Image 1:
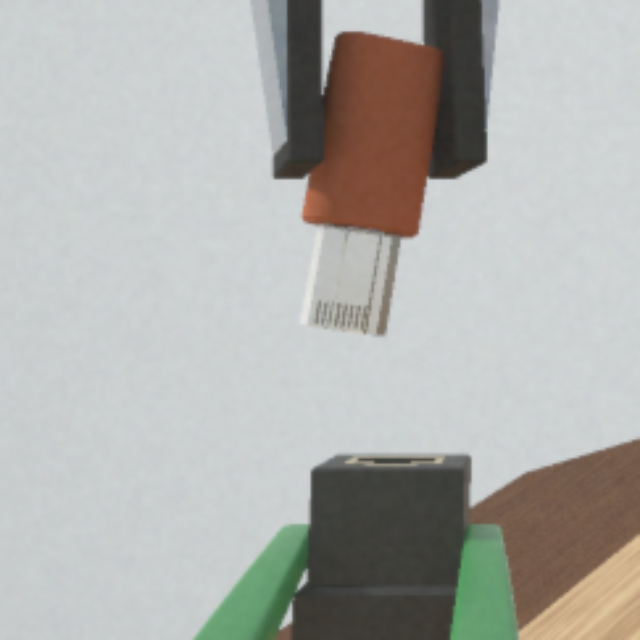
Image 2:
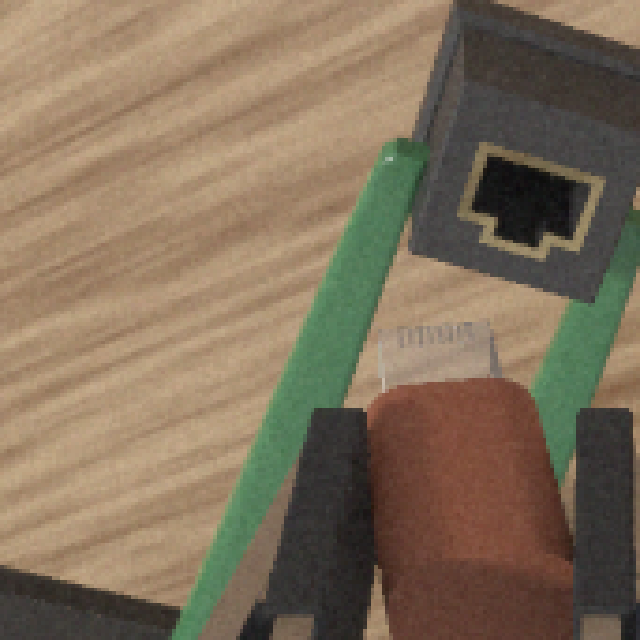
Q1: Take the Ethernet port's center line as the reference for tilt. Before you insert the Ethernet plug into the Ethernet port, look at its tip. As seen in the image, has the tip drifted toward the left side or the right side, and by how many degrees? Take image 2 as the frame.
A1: The left side, 7 degrees
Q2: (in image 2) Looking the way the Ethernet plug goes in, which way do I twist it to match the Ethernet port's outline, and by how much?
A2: Clockwise, 19°
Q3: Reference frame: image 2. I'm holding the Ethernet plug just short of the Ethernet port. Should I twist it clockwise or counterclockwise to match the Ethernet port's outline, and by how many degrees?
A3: Clockwise, 19 degrees.
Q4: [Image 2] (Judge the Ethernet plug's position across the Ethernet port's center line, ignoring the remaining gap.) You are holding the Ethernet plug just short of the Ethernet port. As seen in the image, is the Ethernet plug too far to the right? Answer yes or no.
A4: No
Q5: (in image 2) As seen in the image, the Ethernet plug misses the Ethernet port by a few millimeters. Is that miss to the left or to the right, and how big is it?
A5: To the left, 10.3 mm
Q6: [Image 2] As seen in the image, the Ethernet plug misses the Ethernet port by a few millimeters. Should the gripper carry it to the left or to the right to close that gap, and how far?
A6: To the right, 10.3 mm
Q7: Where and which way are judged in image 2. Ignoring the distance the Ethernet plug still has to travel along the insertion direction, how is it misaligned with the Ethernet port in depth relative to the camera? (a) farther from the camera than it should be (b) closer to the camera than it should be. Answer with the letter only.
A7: a
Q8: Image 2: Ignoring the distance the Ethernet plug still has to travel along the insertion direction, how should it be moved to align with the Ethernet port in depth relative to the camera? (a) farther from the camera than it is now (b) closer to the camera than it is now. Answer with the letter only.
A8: b
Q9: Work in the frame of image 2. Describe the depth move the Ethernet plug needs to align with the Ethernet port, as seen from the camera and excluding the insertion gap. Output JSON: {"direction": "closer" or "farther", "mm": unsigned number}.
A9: {"direction": "closer", "mm": 8.7}
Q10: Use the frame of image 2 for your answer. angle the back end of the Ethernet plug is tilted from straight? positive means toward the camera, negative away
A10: -2°
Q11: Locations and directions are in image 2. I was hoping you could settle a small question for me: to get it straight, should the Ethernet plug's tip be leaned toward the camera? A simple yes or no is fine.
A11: No
